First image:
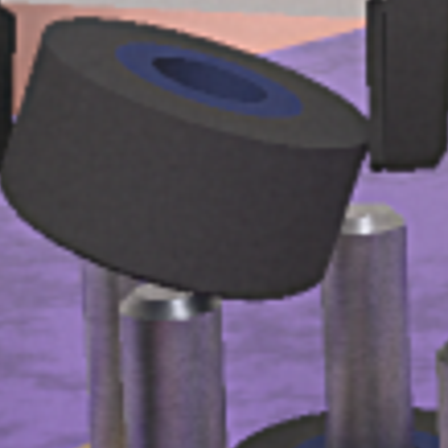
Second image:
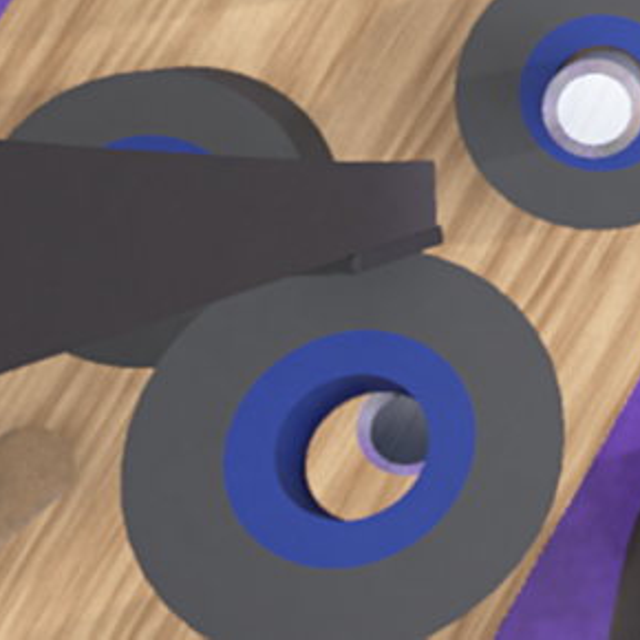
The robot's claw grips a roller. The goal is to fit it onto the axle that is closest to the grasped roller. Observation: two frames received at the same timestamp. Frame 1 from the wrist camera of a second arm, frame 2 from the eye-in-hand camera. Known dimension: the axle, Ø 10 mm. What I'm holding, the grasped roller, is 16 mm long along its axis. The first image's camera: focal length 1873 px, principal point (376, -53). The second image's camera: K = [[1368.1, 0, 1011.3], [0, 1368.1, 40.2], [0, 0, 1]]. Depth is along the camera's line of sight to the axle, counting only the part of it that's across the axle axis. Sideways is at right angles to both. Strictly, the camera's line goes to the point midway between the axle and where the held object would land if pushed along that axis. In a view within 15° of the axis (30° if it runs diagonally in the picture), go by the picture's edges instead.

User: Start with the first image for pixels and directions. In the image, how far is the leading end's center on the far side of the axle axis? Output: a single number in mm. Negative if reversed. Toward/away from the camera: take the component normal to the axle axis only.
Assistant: 2.0

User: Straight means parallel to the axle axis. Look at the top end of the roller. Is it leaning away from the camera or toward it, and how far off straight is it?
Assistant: Toward the camera, 6 degrees

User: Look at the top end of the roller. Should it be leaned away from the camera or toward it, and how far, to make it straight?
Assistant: Away from the camera, 6 degrees

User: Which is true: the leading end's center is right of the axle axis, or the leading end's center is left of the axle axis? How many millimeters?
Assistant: 0.4 mm left

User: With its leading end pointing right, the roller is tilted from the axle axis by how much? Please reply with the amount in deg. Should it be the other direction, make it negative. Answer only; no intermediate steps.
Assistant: -20

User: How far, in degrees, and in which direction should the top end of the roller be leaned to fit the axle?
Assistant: 20° to the left
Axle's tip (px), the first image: (169, 290)
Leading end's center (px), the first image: (162, 227)
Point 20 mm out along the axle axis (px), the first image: (159, 87)
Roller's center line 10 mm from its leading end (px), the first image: (192, 133)
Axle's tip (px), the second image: (408, 430)
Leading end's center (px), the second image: (376, 456)
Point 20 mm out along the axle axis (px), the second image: (369, 500)
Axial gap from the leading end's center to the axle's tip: 5.7 mm
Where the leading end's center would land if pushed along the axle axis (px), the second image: (387, 438)
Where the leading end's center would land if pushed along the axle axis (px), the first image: (165, 284)
